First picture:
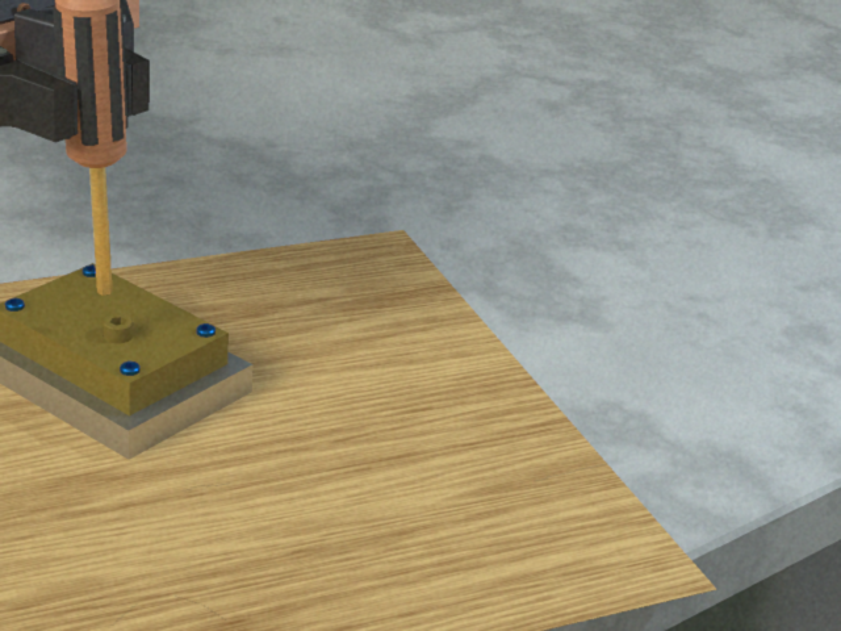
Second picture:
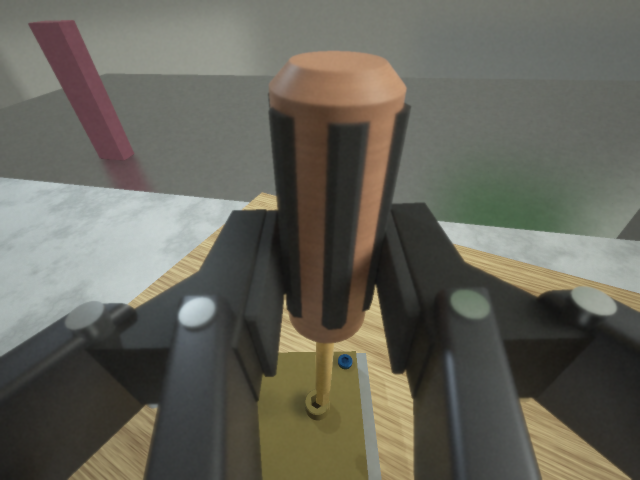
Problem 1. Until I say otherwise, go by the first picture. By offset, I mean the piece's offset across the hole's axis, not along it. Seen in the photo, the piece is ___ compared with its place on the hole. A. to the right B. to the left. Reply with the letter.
B
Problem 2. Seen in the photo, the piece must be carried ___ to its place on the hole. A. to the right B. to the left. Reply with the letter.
A
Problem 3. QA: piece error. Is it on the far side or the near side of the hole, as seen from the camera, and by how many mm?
Far side, 1 mm
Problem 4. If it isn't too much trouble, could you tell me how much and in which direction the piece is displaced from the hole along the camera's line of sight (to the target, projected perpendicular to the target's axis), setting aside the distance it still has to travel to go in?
1 mm away from the camera
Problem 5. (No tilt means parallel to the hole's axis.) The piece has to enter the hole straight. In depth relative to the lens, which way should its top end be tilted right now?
Away from the lens
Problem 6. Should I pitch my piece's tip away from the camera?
No.
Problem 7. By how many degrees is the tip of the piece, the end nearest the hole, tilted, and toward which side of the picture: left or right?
2.0° to the right
